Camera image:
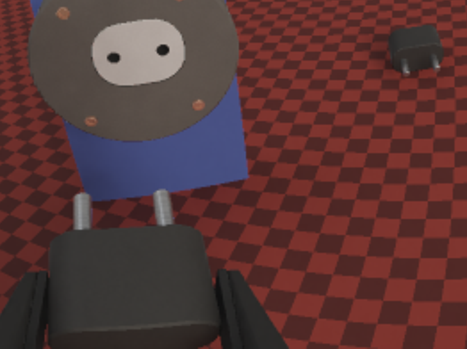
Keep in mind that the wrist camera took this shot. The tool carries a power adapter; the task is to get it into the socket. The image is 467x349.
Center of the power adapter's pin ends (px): [121, 195]
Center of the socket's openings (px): [138, 54]
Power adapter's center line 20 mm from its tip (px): [127, 261]
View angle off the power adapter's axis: 54°
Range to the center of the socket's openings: 21.3 cm
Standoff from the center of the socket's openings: 84 mm
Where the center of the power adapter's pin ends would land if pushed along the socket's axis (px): [126, 44]
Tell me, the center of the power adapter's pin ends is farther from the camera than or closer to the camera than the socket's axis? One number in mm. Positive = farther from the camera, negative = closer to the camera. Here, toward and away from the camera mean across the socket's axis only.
-4
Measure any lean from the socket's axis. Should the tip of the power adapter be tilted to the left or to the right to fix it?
The tip should be tilted to the right.
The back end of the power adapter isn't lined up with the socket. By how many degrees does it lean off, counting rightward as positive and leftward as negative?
+5°
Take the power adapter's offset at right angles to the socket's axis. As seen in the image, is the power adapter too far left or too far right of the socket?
Too far left
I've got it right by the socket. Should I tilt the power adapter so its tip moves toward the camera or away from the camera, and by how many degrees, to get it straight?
Tip away from the camera, 10°
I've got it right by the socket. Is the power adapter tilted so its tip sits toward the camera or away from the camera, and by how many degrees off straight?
Tip toward the camera, 10°
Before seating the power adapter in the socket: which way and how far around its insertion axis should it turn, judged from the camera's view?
counterclockwise 11°
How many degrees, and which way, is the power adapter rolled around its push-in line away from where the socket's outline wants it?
11° clockwise.
